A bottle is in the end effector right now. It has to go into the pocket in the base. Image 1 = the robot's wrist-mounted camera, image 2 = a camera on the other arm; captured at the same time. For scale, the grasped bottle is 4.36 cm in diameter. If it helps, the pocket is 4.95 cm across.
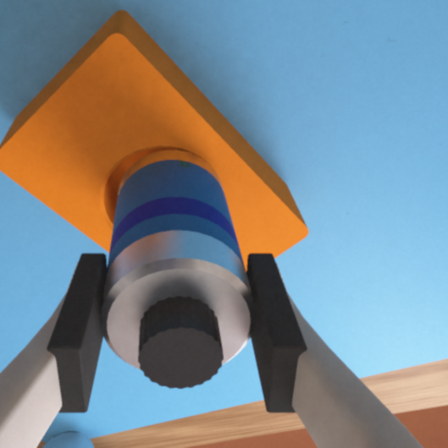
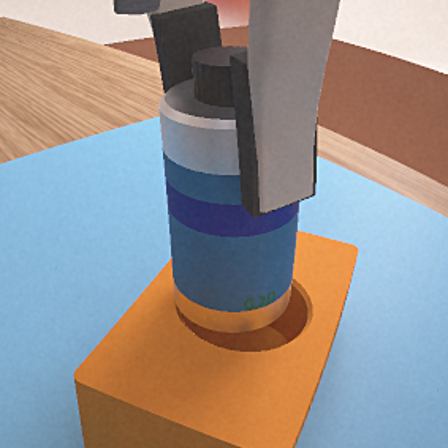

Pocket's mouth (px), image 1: (162, 202)
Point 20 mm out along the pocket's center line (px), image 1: (163, 229)
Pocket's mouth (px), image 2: (244, 302)
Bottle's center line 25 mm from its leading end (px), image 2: (233, 240)
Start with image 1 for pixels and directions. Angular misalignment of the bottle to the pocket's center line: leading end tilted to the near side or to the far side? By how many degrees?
4° to the far side
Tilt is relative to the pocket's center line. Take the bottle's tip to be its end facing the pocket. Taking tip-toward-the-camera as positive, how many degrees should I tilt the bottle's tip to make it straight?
4 degrees
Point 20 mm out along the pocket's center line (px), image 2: (249, 258)
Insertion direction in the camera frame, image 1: [-0.05, -0.57, 0.82]
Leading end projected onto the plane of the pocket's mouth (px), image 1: (170, 194)
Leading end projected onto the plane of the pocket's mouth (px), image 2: (231, 298)
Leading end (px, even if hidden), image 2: (232, 294)
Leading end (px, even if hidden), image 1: (170, 197)
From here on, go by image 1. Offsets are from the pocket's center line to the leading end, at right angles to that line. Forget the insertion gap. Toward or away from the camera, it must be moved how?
Away from the camera
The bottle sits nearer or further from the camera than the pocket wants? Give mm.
Nearer, 3.5 mm.
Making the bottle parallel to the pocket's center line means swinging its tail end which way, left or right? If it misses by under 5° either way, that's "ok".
ok
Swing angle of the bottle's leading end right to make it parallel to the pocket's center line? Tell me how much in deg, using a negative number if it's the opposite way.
-1
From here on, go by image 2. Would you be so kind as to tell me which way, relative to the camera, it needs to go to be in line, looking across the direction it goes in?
Toward the camera
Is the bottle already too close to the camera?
No
